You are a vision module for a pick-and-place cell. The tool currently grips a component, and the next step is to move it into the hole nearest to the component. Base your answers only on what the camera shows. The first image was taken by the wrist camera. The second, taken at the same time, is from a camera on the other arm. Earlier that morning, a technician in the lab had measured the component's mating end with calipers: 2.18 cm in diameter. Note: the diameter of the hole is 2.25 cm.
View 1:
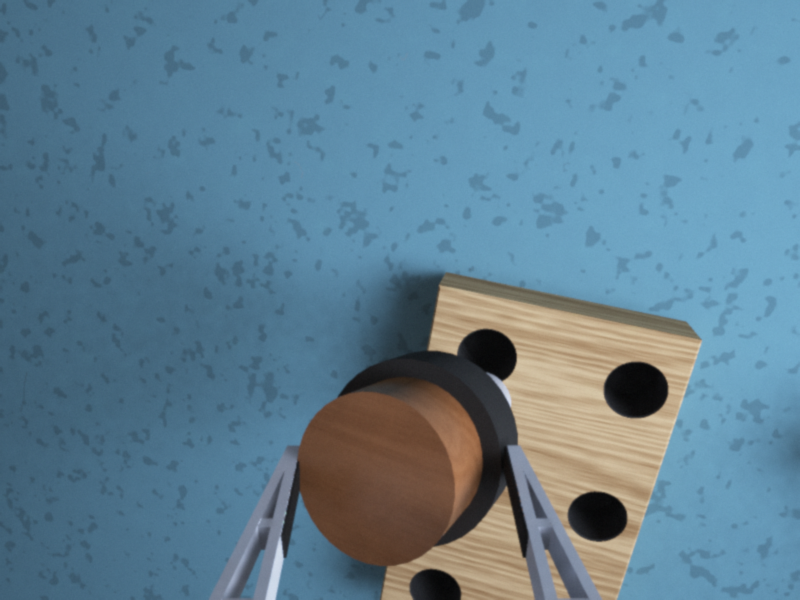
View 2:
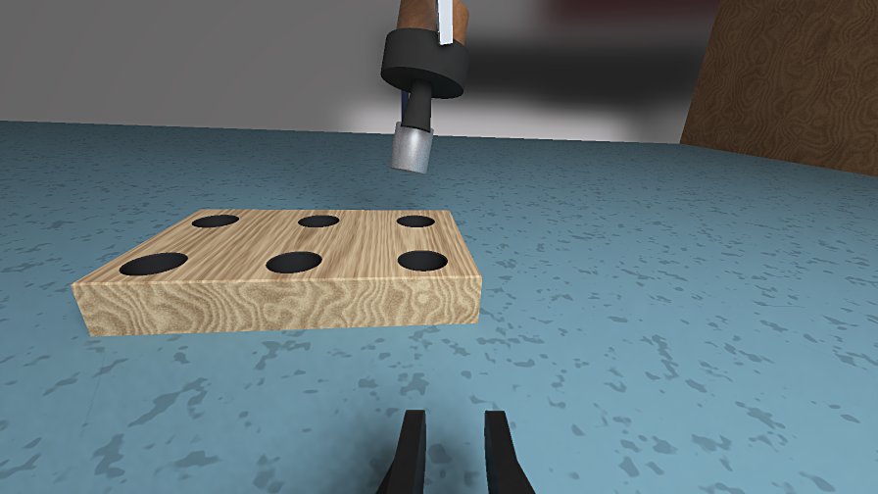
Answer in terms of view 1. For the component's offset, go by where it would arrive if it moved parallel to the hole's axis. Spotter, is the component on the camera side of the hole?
No

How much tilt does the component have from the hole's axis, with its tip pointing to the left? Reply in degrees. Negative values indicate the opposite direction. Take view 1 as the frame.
-14

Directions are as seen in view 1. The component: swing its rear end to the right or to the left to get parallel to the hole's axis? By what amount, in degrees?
right, 14°

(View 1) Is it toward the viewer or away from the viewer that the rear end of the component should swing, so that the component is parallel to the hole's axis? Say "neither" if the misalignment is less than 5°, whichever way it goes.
away
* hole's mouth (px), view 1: [486, 357]
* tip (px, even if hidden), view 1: [481, 401]
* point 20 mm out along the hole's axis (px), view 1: [483, 376]
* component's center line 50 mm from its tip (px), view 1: [432, 436]
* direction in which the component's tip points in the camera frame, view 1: [0.39, -0.04, 0.92]
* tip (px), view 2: [407, 171]
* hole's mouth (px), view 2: [415, 221]
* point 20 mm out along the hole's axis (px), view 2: [416, 189]
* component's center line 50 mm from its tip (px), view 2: [422, 82]
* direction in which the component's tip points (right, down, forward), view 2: [-0.18, 0.98, 0.12]
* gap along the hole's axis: 30.7 mm
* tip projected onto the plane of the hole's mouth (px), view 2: [407, 221]
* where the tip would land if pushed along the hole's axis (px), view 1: [486, 369]

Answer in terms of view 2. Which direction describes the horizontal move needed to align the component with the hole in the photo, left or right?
Right

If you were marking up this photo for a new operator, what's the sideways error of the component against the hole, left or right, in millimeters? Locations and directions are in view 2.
Left, 5.2 mm
